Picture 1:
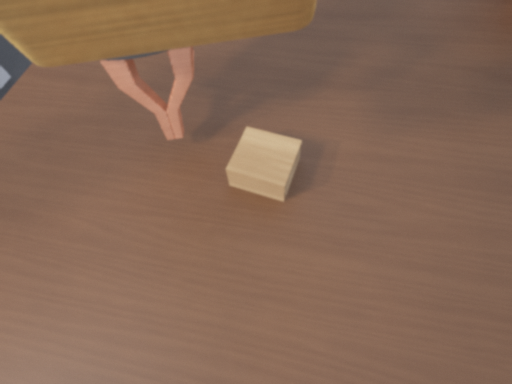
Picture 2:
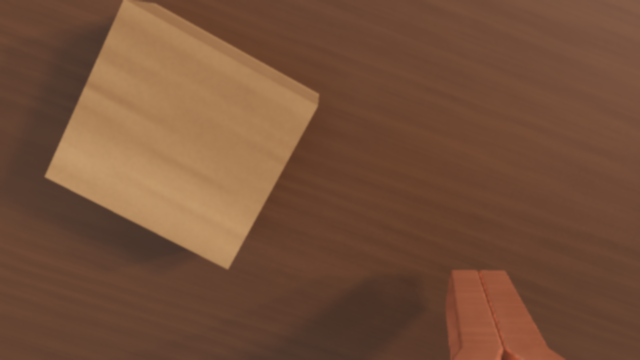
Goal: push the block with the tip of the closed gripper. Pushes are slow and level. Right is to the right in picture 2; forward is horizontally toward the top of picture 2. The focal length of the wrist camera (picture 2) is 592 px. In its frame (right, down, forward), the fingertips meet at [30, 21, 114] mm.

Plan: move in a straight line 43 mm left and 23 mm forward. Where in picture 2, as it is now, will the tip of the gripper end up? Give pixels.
[250, 172]

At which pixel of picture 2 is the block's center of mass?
[190, 132]

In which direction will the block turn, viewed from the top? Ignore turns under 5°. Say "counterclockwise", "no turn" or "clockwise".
no turn
